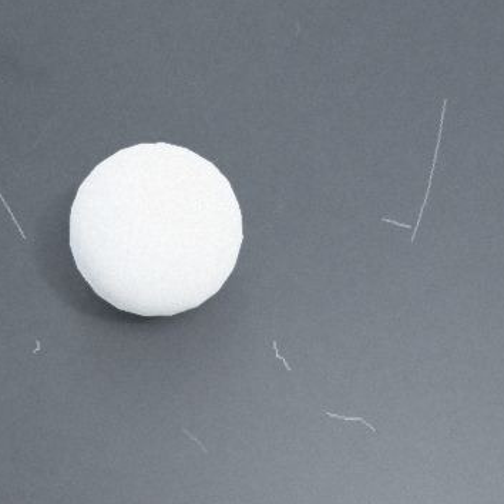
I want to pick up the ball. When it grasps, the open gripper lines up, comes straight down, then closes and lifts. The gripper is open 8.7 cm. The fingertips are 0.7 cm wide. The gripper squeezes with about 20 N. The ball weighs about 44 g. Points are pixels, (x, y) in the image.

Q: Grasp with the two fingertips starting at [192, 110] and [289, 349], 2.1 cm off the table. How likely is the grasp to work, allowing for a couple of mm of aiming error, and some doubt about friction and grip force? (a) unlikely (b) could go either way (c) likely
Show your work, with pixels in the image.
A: Way in: clear.
The fingers overlap it by 1.8 cm from their tips.
They meet a corner or a slope.
That's too steep for friction to hold.
Answer: a
